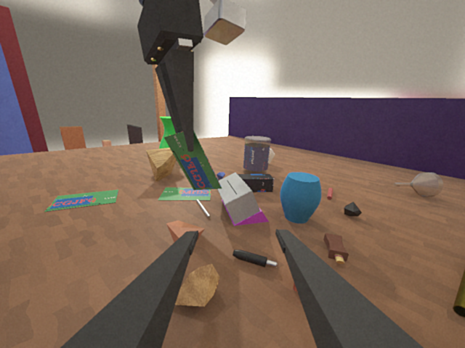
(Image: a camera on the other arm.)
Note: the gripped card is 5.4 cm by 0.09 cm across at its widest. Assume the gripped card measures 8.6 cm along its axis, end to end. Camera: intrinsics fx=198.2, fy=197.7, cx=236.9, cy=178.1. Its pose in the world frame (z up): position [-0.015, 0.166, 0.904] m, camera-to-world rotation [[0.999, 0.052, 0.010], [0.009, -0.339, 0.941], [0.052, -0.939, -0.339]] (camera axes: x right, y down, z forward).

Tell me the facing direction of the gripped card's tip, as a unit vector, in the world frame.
[0.41, 0.12, -0.90]
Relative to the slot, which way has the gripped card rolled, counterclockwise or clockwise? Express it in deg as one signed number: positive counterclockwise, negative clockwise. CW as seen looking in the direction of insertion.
44
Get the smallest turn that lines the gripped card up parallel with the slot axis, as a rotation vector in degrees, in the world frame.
[0, 0, 0]
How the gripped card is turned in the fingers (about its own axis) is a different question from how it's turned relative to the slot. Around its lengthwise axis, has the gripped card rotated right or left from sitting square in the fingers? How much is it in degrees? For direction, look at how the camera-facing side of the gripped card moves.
right, 26 degrees
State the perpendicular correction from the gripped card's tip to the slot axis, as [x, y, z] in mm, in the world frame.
[28.0, 10.2, 14.0]
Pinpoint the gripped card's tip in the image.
(207, 189)
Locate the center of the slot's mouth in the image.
(231, 186)
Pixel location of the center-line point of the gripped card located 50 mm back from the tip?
(190, 158)
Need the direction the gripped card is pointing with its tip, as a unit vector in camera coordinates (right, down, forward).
[0.36, 0.83, 0.43]
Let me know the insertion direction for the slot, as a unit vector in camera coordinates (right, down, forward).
[0.36, 0.83, 0.43]
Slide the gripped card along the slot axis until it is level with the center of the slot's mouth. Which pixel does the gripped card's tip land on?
(211, 197)
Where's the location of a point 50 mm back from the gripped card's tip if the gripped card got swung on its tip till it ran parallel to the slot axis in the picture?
(190, 158)
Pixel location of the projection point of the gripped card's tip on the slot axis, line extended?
(227, 178)
